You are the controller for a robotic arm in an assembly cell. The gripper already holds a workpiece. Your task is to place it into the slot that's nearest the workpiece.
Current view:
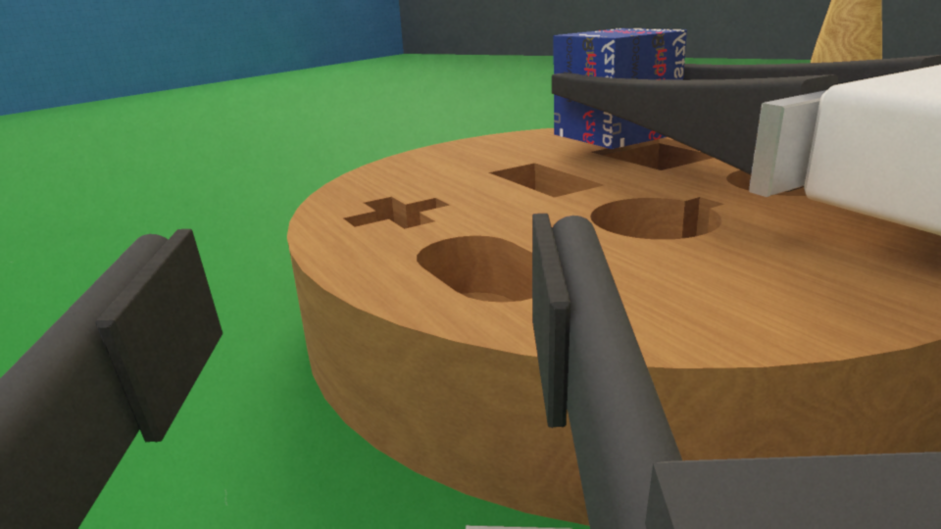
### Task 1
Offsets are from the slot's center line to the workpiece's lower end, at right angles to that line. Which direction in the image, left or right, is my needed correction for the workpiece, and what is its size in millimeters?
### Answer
Right, 18.5 mm
